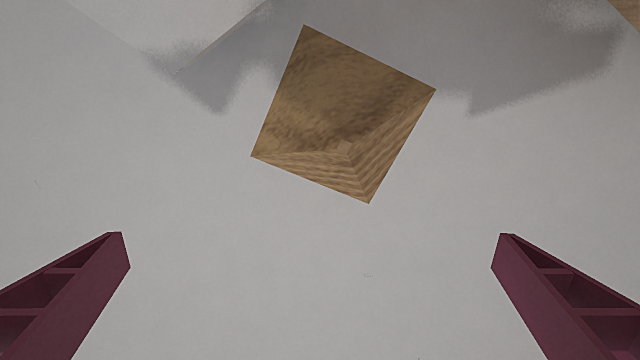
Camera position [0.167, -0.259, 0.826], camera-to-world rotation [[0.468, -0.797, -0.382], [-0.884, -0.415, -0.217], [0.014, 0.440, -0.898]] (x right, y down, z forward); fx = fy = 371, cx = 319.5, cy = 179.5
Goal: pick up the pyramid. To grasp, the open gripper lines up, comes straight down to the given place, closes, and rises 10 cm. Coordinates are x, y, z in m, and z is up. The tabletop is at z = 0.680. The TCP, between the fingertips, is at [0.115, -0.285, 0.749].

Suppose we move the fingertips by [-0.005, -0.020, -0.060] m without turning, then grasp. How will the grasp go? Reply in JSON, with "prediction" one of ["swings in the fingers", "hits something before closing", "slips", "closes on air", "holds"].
{"prediction": "slips"}
